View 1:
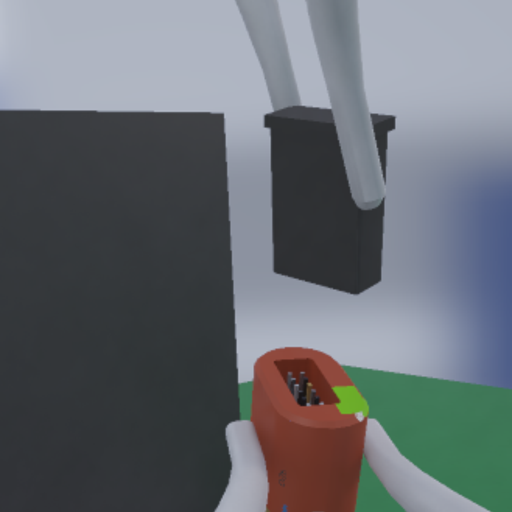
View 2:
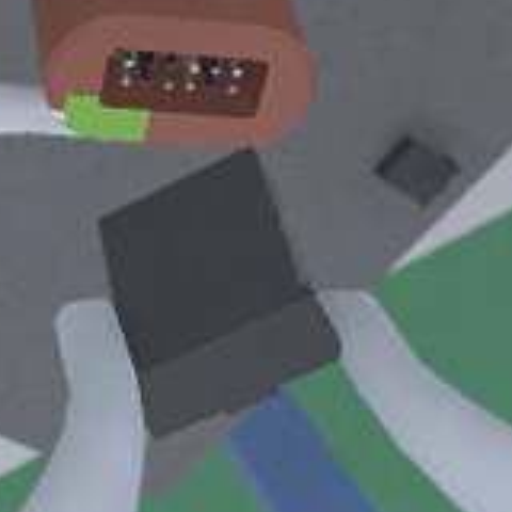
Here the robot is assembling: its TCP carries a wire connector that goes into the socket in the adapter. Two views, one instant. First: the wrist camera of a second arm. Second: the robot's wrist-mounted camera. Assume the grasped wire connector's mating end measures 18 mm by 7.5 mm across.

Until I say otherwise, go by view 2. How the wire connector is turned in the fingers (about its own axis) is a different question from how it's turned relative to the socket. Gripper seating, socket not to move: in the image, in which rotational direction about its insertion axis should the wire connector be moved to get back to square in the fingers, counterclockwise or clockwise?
Clockwise
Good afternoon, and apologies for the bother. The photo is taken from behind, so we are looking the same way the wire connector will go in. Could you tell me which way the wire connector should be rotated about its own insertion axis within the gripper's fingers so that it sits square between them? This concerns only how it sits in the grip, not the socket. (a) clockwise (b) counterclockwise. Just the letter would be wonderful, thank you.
a
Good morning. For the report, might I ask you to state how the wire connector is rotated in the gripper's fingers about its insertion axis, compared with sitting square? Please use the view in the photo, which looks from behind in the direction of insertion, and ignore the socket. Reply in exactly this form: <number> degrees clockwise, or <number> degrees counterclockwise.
28.4 degrees counterclockwise
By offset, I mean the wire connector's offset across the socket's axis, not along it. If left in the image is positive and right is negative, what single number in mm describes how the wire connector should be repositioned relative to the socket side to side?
-2.6 mm
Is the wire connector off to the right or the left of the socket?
It's off to the left.
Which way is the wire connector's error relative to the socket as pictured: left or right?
Left
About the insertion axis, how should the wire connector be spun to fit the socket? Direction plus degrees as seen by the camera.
CW 36.5°
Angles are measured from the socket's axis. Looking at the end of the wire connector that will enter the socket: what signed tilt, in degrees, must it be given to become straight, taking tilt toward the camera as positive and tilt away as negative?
5.0°
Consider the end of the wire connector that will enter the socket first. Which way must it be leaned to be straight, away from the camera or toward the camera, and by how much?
Toward the camera, 5.0°
